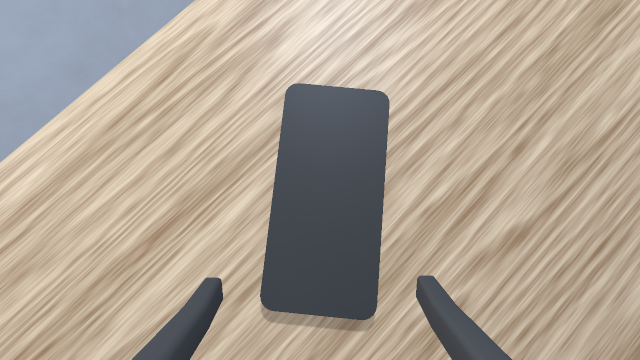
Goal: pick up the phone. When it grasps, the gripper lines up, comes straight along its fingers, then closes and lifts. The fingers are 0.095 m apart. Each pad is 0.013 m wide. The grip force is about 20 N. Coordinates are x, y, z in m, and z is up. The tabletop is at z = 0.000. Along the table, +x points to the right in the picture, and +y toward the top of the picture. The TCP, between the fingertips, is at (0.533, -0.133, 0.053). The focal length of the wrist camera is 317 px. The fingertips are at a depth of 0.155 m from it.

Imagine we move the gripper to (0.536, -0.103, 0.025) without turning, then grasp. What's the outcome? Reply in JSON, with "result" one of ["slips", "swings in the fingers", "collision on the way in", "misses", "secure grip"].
{"result": "misses"}
